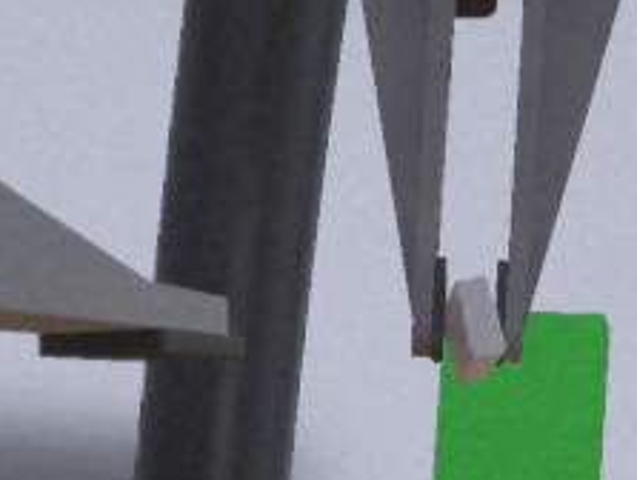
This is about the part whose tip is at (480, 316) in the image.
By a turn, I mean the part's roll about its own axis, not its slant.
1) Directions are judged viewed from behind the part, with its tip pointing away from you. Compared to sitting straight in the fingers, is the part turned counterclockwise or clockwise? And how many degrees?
17° clockwise
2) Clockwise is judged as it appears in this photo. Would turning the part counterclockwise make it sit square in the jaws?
No
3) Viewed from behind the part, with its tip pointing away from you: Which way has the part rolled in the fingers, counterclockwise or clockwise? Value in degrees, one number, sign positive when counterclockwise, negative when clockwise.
-17
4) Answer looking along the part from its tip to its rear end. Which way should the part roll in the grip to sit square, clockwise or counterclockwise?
Clockwise
